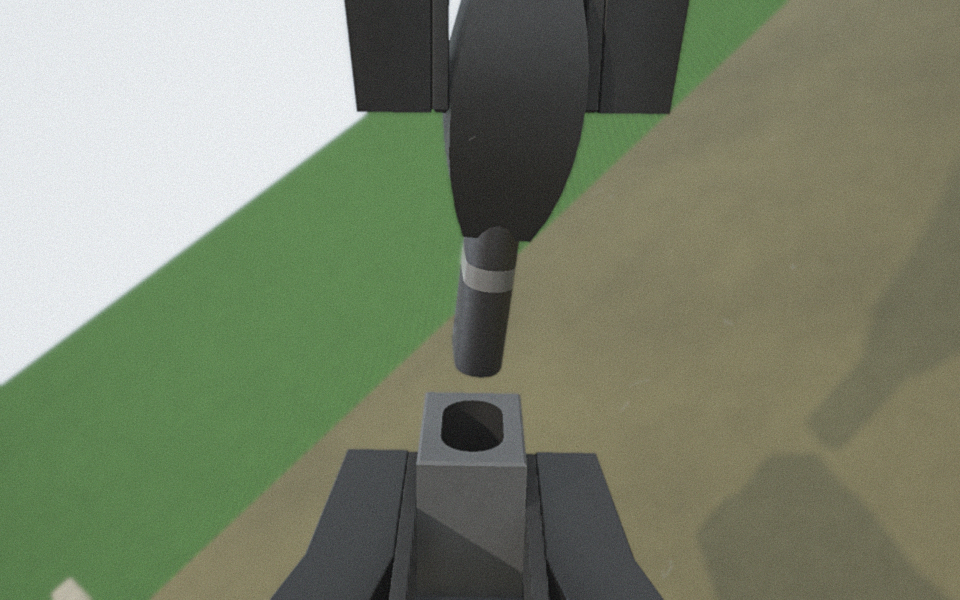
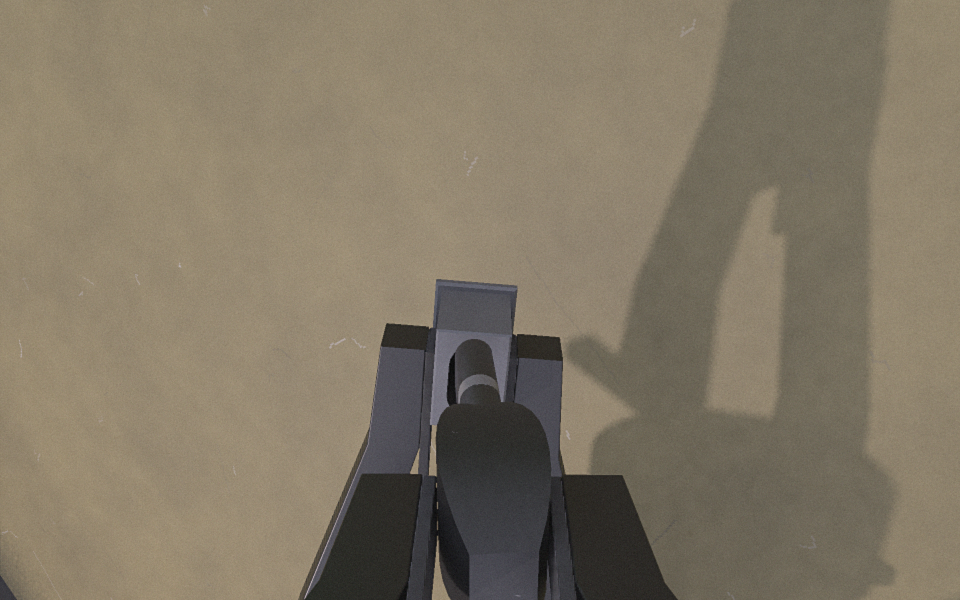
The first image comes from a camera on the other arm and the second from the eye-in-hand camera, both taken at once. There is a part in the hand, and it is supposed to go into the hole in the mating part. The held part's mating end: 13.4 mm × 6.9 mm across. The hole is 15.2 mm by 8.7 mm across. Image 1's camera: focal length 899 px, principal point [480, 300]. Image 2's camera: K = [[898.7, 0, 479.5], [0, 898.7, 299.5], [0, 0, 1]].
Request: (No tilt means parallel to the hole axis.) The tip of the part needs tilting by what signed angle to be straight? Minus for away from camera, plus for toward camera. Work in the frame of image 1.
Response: +4°
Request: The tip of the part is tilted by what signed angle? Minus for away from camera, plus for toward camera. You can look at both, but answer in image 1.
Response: -4°
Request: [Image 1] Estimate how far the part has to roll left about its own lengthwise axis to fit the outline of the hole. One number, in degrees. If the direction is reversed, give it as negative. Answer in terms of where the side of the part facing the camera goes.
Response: 5
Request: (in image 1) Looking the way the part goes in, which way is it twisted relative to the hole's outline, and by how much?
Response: Counterclockwise, 5°
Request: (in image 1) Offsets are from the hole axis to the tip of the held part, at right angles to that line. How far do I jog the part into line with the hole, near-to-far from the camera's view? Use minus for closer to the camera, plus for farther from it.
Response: -6.6 mm
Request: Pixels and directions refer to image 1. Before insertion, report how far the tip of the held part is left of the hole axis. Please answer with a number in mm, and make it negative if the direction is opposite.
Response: -0.3
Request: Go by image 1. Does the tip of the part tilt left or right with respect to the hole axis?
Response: Left
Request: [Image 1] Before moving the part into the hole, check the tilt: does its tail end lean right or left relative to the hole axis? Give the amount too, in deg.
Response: Right, 6°
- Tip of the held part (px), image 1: [475, 356]
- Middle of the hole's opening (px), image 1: [472, 424]
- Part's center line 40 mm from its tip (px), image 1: [511, 78]
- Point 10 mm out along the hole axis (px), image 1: [473, 359]
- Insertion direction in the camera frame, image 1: [-0.02, 0.94, 0.35]
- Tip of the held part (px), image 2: [473, 369]
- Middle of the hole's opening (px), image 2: [469, 381]
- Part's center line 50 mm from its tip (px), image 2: [499, 557]
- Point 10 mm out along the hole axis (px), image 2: [468, 406]
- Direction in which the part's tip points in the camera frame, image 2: [-0.08, -0.44, 0.90]
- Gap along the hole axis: 7.7 mm
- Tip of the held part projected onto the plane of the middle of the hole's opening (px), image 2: [474, 351]
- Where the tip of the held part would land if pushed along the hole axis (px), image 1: [474, 403]
